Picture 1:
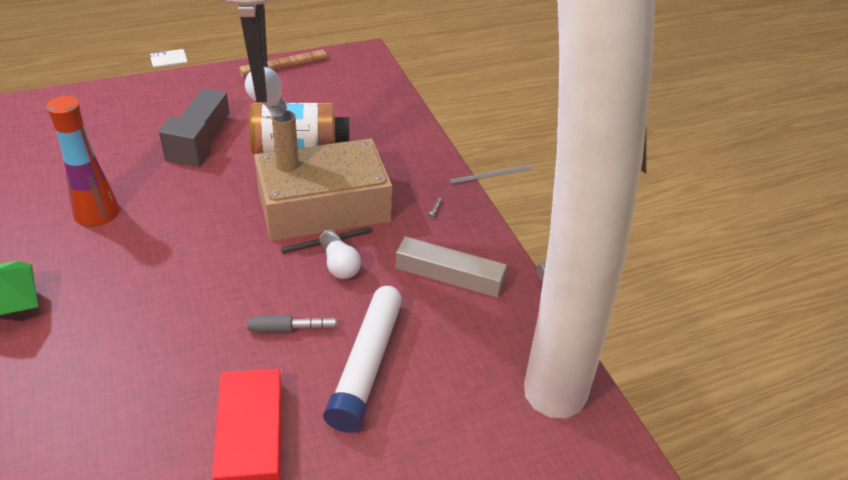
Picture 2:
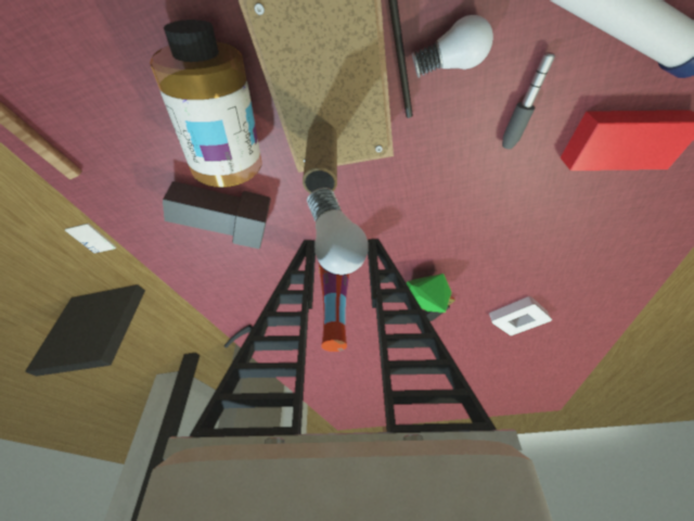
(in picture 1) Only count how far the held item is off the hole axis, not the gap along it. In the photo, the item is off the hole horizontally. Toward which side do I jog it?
The right side
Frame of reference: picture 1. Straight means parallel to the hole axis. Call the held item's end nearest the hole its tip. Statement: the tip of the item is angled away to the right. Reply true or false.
true
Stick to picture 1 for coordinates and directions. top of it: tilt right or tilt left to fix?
right
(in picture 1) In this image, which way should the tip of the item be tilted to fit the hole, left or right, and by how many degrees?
Left, 16 degrees
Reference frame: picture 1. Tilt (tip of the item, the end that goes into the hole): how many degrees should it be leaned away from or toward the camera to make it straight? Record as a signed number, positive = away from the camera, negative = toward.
-20°
